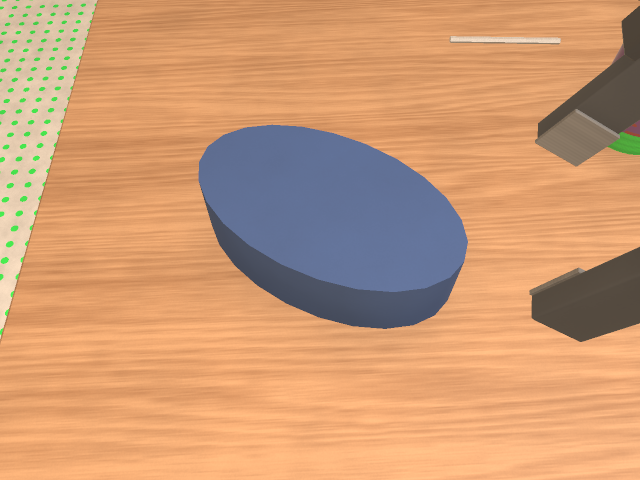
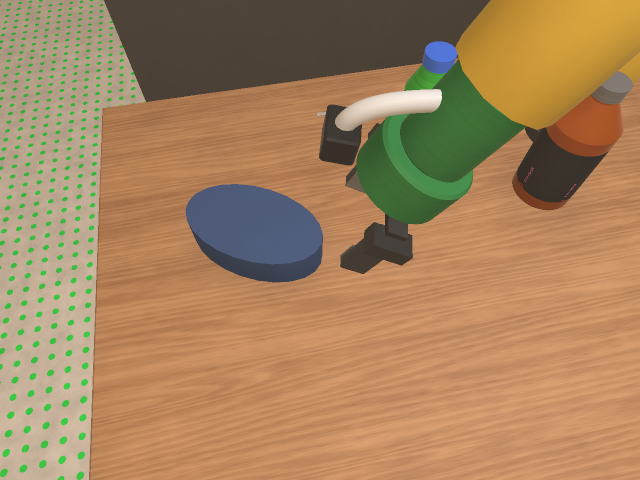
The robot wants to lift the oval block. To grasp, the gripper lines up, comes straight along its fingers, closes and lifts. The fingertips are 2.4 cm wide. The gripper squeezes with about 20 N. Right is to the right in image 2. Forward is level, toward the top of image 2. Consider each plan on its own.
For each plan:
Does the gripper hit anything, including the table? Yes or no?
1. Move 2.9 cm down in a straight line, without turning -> No
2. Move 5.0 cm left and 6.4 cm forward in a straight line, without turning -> No
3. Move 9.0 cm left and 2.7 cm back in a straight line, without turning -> No
